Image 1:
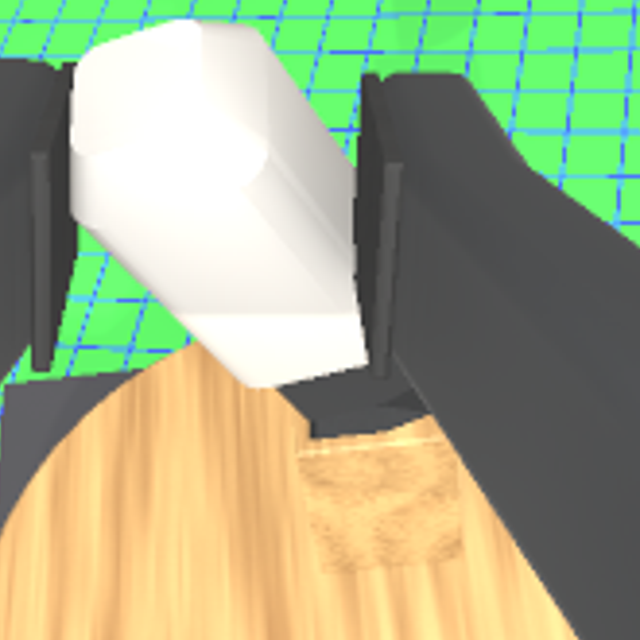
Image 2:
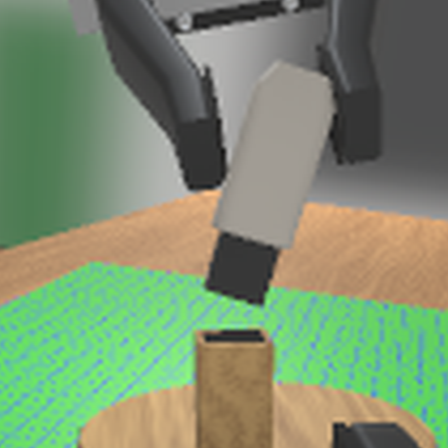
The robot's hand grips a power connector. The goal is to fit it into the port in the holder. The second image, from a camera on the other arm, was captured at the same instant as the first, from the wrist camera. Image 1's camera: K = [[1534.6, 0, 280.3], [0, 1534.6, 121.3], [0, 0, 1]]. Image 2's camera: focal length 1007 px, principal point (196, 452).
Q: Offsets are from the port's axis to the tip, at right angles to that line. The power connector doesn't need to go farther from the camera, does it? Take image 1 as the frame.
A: Yes, it does.

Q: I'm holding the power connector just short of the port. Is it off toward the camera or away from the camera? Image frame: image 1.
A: It's off toward the camera.

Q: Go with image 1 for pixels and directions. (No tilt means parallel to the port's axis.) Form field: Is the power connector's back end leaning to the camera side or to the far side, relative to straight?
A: The back end leans 4.8° to the camera side.

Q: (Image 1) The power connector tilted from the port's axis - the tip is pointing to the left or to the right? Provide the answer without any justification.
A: right

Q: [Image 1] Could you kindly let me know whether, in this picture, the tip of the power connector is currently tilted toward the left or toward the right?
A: The tip is tilted toward the right.
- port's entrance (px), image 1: (368, 386)
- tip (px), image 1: (365, 358)
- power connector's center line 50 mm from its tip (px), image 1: (164, 120)
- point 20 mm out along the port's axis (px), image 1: (354, 287)
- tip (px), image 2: (232, 296)
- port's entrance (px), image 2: (233, 336)
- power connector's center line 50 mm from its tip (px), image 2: (293, 94)
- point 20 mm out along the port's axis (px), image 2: (234, 256)
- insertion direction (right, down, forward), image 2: [0.01, 0.93, 0.36]
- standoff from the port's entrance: 0.96 cm
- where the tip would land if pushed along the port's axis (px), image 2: (231, 333)
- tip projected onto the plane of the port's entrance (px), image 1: (372, 404)

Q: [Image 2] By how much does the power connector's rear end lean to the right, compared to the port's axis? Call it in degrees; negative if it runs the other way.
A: 16.6
